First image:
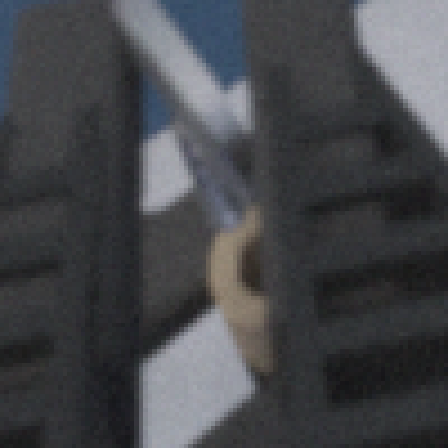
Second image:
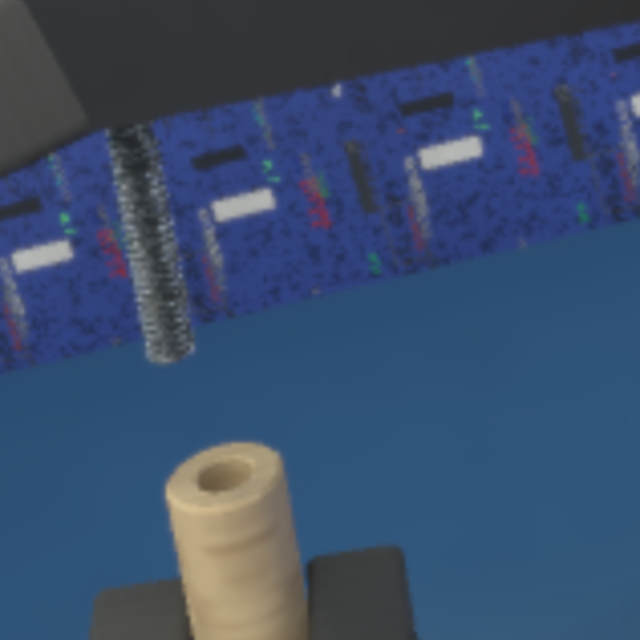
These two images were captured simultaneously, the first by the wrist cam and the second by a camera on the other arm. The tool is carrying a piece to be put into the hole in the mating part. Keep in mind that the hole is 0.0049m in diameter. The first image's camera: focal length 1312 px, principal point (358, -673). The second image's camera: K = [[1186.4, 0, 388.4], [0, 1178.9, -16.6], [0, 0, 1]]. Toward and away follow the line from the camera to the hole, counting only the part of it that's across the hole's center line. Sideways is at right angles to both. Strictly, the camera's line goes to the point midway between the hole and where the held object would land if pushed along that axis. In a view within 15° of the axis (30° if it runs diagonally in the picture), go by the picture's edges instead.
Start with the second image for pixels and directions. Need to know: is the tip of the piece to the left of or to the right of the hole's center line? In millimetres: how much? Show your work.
Tip at (172, 353), hole at (224, 473)
Gap along the axis ≈ 12.0 mm
Pushed straight in, it lands at (196, 485)
Its miss has a component of 29.6 px to the left
Scale that way ≈ 12.22 px/mm
Offset = 29.6 / 12.22 = 2.4 mm
=> 2.4 mm left
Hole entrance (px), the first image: (261, 264)
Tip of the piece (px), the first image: (227, 208)
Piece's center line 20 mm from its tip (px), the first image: (199, 130)
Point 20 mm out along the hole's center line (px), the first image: (240, 197)
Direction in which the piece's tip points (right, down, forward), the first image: [0.05, 0.75, 0.66]
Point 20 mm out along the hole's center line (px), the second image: (184, 252)
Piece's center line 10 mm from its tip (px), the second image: (150, 239)
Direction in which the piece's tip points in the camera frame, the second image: [0.14, 0.98, 0.16]
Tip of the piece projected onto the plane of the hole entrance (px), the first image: (241, 247)
